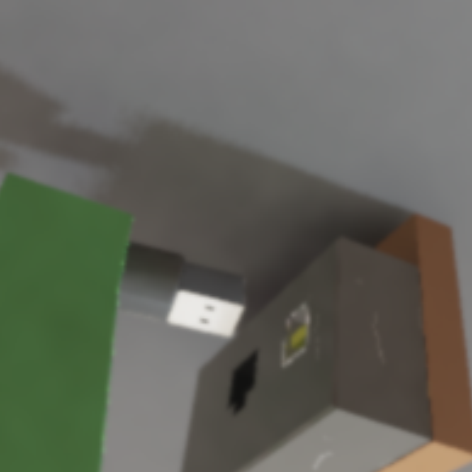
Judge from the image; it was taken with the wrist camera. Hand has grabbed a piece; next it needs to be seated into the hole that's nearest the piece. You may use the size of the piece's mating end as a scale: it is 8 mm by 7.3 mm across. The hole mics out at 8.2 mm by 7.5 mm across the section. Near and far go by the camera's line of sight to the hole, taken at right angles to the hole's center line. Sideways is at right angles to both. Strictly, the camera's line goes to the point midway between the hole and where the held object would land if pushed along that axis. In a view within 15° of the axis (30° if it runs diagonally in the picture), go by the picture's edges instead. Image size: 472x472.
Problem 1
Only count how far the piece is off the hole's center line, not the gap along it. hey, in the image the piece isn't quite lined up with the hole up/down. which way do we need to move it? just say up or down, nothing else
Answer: down
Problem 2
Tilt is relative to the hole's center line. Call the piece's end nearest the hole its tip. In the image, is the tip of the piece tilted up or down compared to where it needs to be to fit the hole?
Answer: up
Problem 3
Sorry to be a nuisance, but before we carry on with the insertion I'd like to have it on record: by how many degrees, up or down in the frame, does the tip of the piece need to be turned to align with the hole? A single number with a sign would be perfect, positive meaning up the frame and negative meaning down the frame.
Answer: -5°
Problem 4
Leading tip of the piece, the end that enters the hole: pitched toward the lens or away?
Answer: Toward the lens
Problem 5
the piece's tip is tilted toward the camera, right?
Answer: yes
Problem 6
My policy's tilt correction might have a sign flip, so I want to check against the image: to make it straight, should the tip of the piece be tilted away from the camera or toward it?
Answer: The tip should be tilted away from the camera.
